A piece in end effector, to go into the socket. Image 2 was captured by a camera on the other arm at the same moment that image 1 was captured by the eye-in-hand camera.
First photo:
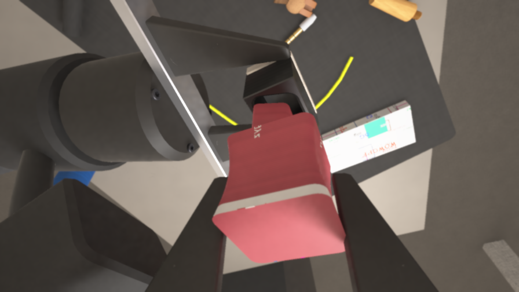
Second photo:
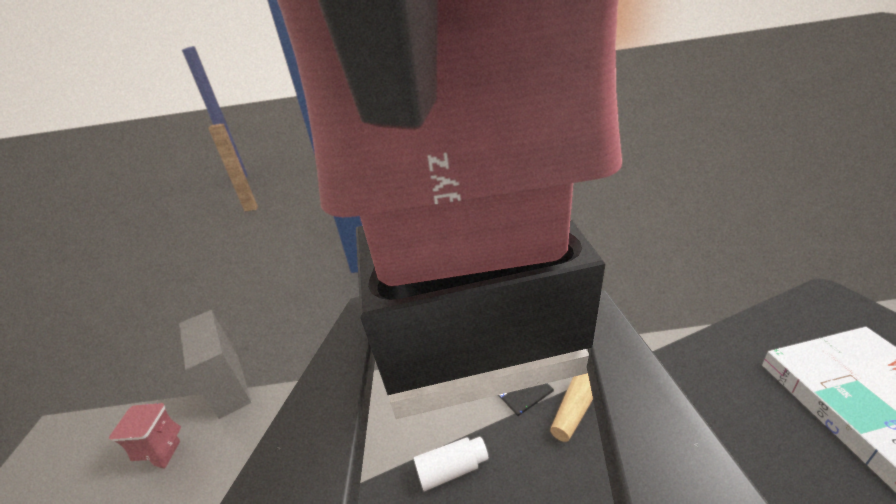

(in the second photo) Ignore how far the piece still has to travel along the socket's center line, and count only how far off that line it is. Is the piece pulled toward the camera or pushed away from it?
pulled
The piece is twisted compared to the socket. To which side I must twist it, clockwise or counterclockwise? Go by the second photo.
Counterclockwise
